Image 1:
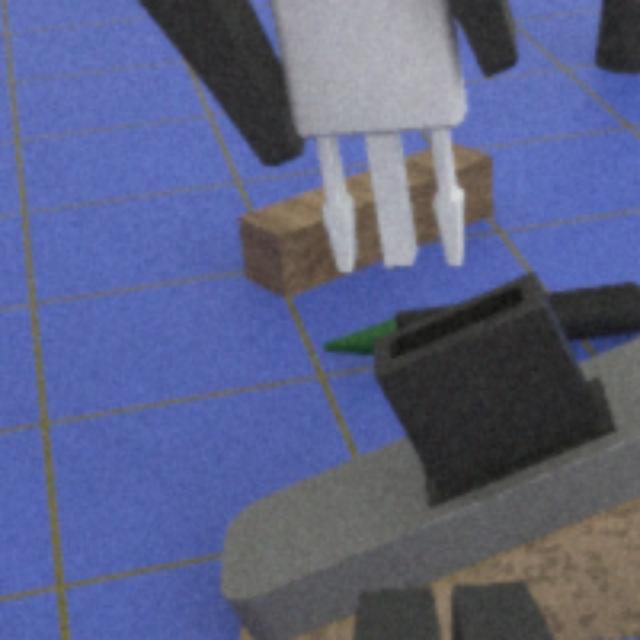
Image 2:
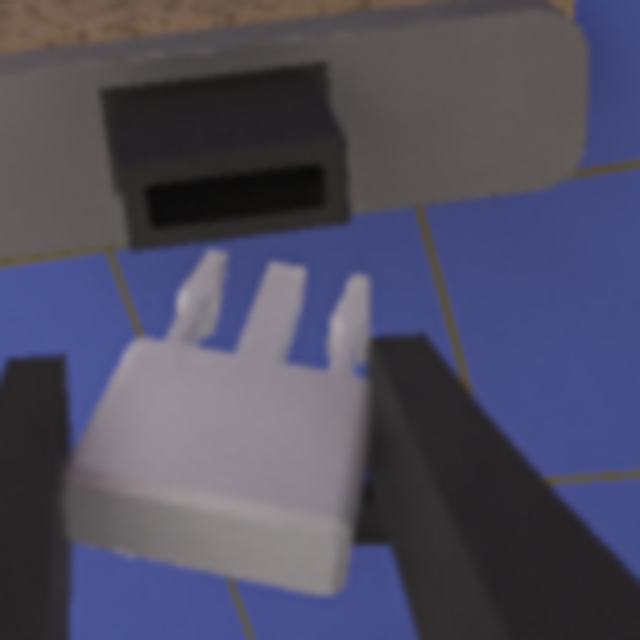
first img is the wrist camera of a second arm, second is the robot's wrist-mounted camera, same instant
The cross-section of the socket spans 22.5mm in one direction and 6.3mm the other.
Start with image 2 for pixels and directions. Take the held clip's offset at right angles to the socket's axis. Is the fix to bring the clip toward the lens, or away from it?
Toward the lens, 8.4 mm.

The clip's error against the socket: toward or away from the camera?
Away

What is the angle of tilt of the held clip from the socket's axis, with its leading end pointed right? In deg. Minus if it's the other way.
17.0

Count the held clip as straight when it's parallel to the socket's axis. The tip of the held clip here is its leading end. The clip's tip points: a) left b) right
b

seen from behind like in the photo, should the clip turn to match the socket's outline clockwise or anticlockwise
anticlockwise

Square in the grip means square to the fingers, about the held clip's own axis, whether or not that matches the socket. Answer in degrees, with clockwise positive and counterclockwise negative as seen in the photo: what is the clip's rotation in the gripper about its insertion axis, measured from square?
+5.2°

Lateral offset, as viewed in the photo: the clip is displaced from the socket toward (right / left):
Right
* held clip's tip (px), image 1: [401, 260]
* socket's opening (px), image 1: [455, 322]
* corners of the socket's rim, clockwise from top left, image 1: [388, 341], [519, 284], [523, 302], [390, 360]
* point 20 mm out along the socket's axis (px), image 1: [400, 215]
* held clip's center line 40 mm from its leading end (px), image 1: [364, 13]
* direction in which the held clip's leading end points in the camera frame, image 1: [0.11, 0.86, 0.50]
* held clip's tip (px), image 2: [286, 283]
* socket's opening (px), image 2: [237, 196]
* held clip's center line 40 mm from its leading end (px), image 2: [213, 492]
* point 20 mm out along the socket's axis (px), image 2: [255, 269]
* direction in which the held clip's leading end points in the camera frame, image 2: [0.20, -0.38, 0.90]
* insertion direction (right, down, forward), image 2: [-0.11, -0.38, 0.92]
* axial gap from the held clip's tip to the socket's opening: 0.0097 m
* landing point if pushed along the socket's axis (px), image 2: [276, 247]
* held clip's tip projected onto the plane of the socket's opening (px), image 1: [427, 310]
